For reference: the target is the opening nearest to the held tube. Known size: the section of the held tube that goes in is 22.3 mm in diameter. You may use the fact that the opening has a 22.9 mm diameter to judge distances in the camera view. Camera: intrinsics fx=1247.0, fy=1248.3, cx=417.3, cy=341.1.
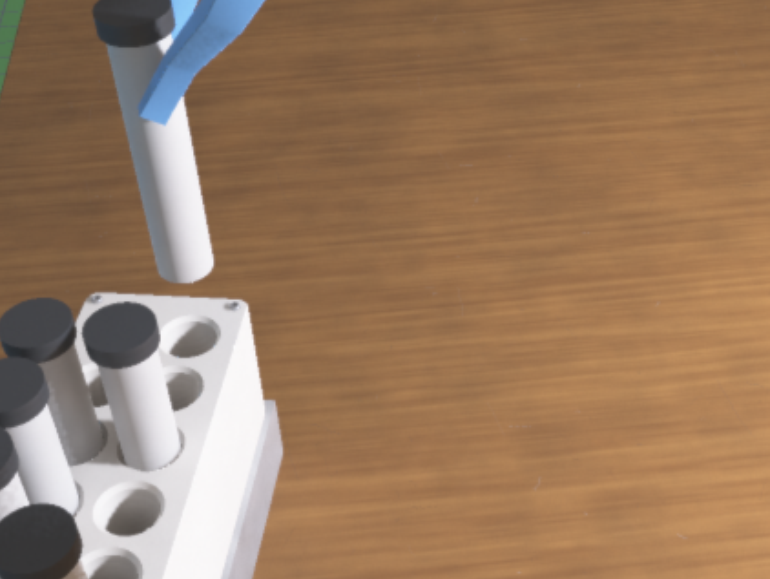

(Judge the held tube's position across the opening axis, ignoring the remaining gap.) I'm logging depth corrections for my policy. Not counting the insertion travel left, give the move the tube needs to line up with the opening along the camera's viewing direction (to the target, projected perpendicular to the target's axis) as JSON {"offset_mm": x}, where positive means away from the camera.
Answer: {"offset_mm": 7}

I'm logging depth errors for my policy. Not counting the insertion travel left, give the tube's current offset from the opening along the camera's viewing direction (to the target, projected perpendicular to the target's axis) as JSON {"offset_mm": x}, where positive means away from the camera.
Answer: {"offset_mm": -7}

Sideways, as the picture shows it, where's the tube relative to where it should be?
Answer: Too far right

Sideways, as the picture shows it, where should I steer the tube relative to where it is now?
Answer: Further left
